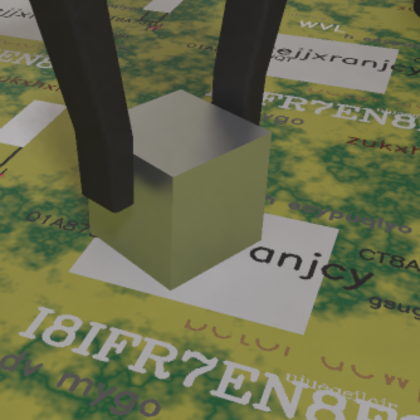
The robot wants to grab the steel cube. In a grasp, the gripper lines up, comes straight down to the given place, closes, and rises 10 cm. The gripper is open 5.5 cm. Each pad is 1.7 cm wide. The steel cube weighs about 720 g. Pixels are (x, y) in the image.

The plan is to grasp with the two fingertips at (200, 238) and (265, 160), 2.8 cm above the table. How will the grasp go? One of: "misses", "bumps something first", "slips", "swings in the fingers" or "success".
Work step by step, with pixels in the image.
Way in: clear.
The fingers overlap it by 1.7 cm from their tips.
They meet a corner or a slope.
That's too steep for friction to hold.
Answer: slips
